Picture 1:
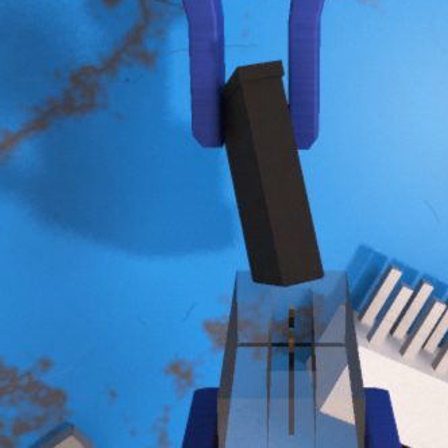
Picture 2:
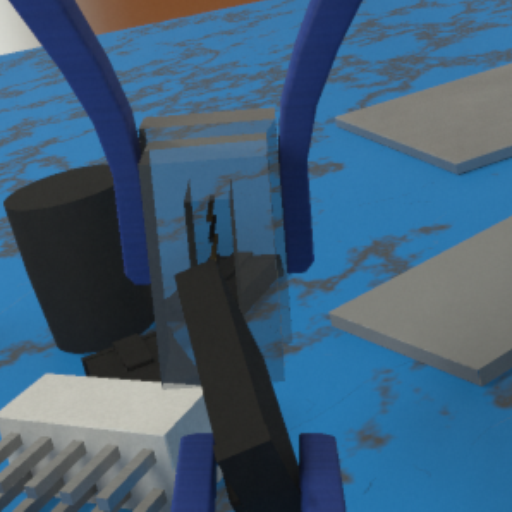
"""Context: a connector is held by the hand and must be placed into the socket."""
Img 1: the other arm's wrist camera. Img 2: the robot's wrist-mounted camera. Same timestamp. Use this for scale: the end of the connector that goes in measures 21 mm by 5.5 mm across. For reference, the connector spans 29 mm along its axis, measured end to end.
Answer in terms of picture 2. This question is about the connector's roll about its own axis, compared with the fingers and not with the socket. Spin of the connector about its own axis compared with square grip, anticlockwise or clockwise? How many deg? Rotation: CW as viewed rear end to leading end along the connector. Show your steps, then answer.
Across its leading end, its midline runs from (201, 324) to (239, 308)
Square in the fingers, that would run from (199, 320) to (240, 312)
So it's rolled about 18° anticlockwise
Answer: 18 degrees anticlockwise

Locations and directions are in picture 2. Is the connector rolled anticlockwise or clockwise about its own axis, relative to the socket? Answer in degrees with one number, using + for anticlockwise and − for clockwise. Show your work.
Across its leading end, its midline runs from (201, 324) to (239, 308)
Matched to the socket, that would run from (199, 320) to (240, 312)
So it's rolled about 16° anticlockwise
Answer: 16

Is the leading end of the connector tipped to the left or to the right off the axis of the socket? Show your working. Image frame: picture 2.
Leading end at (220, 316)
20 mm back along its center line: (256, 440)
If it were straight, that would be at (214, 391)
The difference has a component of 47.3 px to the right
At about 8.75 px/mm, that's 47.3 / 8.75 = 5.4 mm
Its rear end leans asin(5.4 / 20) = 16° that way, so its leading end points to the left
Answer: Left

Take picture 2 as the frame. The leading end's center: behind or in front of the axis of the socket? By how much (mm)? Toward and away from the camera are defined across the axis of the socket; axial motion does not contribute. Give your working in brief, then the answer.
Picture 2: leading end at (220, 316), socket at (213, 275)
Picture 1: leading end at (285, 280), socket at (291, 325)
Let g be the gap along the axis, d the offset away from picture 2's camera, and s the offset to the right in picture 2
s ≈ 1.4 mm
In picture 2 it looks 5.1 mm out along the axis: 0.38 g + 0.92 d - 0.01 s = 5.1
In picture 1 it looks 6.0 mm out along the axis: 0.86 g + 0.5 d + 0.09 s = 6.0
Solving: g = 4.7 mm, d = 3.6 mm
Answer: 3.6 mm behind

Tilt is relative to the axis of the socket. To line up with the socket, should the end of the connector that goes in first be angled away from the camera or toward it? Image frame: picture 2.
away
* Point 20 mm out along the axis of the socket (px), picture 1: (291, 187)
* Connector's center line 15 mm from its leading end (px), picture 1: (263, 175)
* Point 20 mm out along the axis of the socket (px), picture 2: (206, 342)
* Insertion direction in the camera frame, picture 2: [0.01, -0.21, 0.98]
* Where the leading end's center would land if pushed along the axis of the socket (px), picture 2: (221, 301)
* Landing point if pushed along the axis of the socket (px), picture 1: (285, 311)
